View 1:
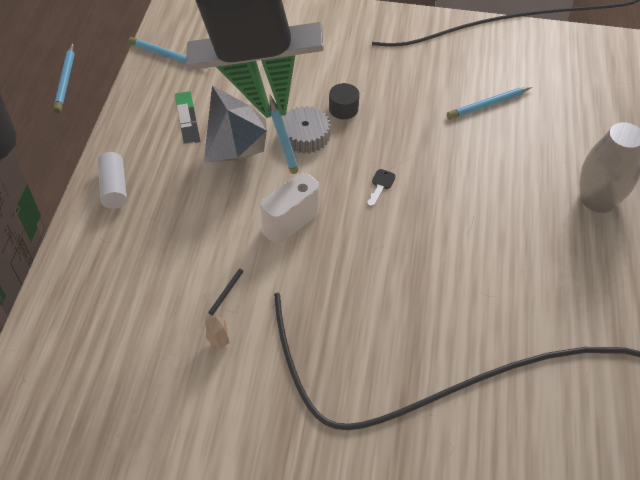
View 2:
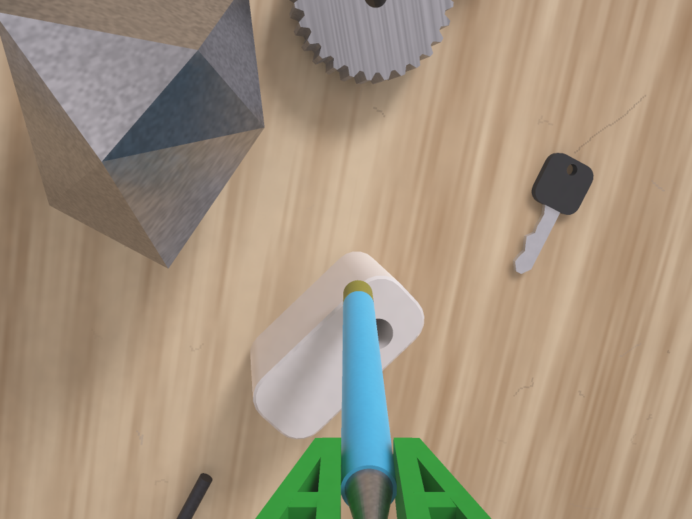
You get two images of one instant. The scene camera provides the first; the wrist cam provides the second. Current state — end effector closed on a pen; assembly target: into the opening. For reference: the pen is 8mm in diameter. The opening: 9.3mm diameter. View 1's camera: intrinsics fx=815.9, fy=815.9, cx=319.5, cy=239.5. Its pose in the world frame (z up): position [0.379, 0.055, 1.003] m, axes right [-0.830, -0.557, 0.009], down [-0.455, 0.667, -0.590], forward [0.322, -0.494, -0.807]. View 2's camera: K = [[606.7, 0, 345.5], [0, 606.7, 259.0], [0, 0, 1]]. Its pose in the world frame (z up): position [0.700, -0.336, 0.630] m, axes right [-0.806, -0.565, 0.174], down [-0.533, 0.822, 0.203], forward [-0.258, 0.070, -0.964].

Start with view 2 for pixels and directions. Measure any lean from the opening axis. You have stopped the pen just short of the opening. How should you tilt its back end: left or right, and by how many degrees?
Right, 10°
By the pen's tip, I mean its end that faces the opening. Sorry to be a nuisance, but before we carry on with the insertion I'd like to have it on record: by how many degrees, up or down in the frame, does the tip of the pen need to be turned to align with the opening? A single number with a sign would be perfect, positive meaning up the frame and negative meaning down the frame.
-4°
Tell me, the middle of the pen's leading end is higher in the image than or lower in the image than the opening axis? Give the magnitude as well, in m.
higher, 0.0141 m
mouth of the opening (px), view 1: (302, 187)
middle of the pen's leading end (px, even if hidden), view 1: (294, 170)
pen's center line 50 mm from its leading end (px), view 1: (282, 134)
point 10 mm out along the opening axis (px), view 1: (302, 180)
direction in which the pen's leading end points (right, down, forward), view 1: [0.16, 0.51, 0.84]
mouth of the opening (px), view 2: (377, 334)
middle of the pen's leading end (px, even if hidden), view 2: (357, 292)
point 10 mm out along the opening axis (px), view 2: (385, 345)
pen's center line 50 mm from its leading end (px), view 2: (362, 379)
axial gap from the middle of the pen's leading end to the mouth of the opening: 0.0058 m
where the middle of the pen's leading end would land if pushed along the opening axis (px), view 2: (353, 287)
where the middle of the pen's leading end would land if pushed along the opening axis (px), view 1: (294, 175)
